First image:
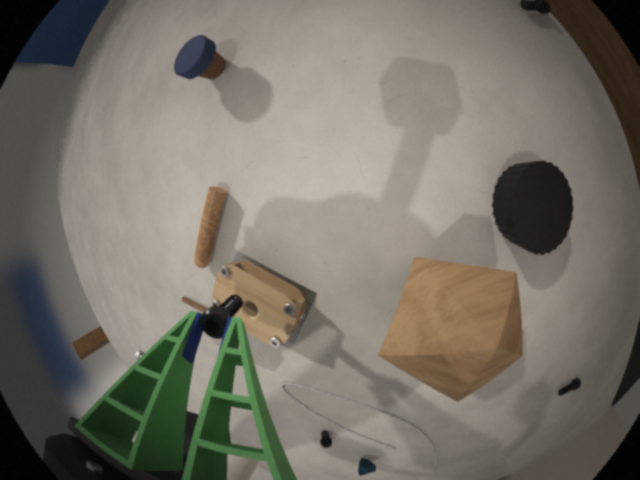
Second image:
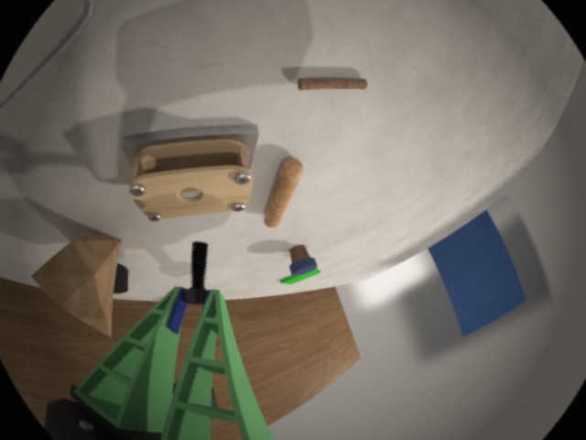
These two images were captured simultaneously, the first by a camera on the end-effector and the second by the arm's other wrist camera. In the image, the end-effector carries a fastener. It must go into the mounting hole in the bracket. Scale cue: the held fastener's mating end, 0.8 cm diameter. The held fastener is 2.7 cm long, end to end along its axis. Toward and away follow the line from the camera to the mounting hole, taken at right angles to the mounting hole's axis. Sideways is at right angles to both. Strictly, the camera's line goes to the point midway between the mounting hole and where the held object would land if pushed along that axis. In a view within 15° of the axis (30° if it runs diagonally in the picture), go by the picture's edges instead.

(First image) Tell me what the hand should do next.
Swing the fastener's back end 7.5° toward the top of the picture and 10.4° further from the camera, pivoting on its leading end. Shift the fastener 8.0 mm toward the bottom of the picture and 9.8 mm further from the camera. Then guide it straight in.
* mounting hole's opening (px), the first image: x=250, y=310
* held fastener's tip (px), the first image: x=235, y=301
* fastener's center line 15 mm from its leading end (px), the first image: x=223, y=313
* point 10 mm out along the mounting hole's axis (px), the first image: x=241, y=316
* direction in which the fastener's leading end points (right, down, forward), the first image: [-0.02, -0.10, 0.99]
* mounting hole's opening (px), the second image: x=189, y=195
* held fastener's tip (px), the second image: x=200, y=243
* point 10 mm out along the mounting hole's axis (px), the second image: x=190, y=216
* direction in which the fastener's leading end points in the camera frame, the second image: [-0.04, -0.94, 0.33]
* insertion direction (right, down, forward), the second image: [-0.26, -0.91, 0.33]
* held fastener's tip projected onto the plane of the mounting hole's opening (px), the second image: x=197, y=208
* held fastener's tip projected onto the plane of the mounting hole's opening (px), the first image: x=253, y=290
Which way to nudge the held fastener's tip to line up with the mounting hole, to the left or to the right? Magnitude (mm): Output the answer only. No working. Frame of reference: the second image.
left, 3.4 mm
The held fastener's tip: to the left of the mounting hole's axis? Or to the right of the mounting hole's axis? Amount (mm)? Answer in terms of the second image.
right, 3.4 mm
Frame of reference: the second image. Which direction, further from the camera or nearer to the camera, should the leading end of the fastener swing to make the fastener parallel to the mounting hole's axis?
further
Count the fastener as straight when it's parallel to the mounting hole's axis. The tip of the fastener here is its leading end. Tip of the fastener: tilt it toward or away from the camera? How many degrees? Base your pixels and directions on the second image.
Away, 6.5°
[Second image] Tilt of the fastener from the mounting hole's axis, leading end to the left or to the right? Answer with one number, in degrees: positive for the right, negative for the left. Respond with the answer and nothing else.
11.1
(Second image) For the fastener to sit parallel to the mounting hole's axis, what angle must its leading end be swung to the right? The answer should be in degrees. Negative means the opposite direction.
-11.1
